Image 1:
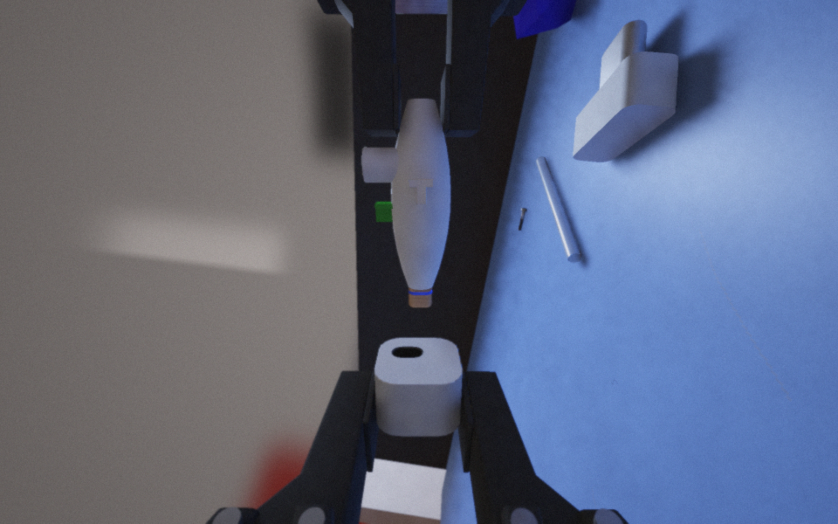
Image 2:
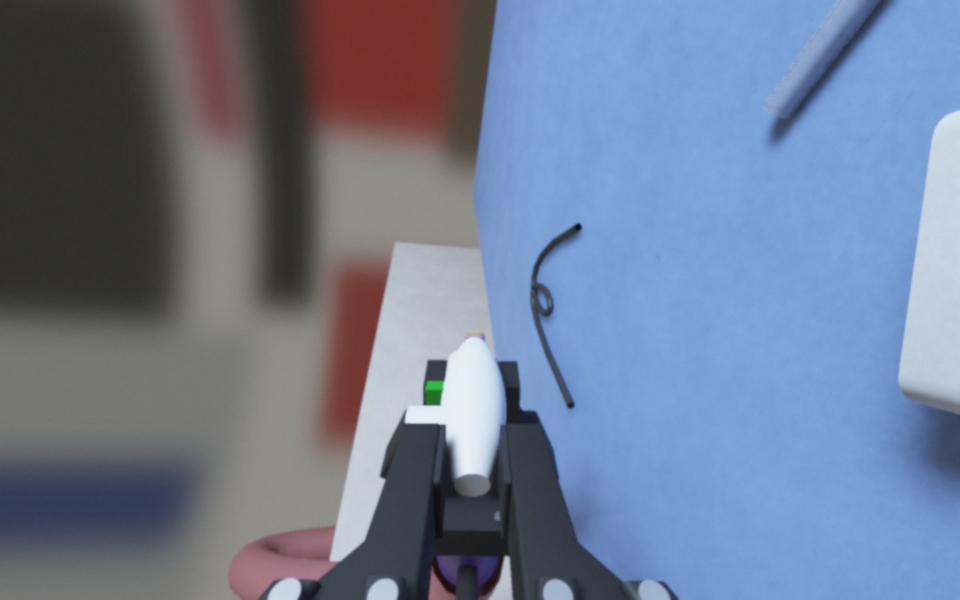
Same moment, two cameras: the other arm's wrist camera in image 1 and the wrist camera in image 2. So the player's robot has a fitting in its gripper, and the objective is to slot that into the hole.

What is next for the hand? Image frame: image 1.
Move the fitting 4.3 mm left and 28.1 mm towards the camera. Then push it straight in.
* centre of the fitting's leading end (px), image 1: (420, 304)
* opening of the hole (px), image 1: (407, 352)
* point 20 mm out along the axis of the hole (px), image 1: (407, 290)
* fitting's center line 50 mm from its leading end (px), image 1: (421, 169)
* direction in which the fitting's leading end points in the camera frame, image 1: [0.00, 0.96, 0.29]
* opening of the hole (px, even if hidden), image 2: (464, 385)
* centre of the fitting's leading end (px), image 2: (474, 336)
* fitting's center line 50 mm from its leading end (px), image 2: (473, 423)
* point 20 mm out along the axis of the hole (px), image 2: (463, 415)
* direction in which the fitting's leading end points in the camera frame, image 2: [0.00, -0.43, 0.90]
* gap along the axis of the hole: 3.8 mm
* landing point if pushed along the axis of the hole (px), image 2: (474, 332)
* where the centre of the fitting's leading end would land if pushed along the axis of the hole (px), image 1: (420, 313)
